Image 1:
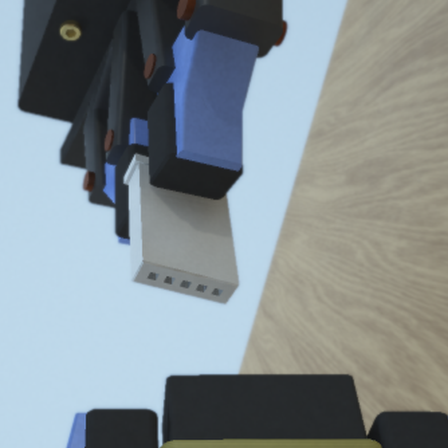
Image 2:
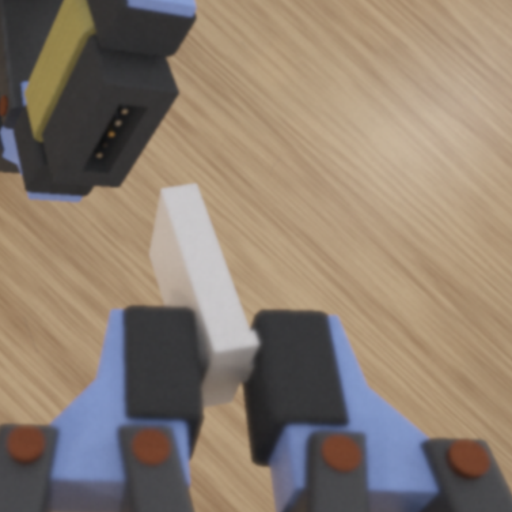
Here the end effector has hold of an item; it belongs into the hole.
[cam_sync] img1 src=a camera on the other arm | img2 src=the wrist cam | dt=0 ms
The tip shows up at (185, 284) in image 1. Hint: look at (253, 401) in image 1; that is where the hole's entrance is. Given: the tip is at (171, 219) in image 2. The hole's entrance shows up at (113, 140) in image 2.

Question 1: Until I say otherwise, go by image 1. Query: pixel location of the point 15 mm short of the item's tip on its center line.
(180, 224)
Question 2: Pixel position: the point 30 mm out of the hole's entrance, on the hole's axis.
(233, 260)
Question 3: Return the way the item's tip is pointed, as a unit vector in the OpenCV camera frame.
[0.00, 0.78, -0.63]
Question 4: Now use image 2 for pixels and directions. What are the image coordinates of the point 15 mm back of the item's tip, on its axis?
(197, 300)
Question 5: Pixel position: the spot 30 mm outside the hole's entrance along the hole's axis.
(155, 279)
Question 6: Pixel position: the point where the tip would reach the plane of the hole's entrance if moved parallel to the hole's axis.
(133, 107)
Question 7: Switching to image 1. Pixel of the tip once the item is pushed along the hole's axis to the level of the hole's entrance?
(195, 402)
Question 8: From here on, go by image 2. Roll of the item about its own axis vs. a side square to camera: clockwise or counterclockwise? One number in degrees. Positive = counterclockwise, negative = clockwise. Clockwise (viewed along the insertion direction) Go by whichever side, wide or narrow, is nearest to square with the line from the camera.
-17
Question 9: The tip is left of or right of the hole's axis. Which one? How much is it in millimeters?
5 mm right
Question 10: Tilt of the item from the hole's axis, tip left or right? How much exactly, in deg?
0°
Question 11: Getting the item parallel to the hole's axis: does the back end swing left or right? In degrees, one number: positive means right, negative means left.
0
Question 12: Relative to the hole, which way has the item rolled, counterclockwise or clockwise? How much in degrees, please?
20° counterclockwise
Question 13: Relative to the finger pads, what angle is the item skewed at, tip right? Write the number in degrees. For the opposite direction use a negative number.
-13
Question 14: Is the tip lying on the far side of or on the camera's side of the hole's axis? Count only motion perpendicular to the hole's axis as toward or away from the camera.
camera's side
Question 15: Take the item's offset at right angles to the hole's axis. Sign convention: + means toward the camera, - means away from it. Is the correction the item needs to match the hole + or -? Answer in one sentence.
The correction is -.
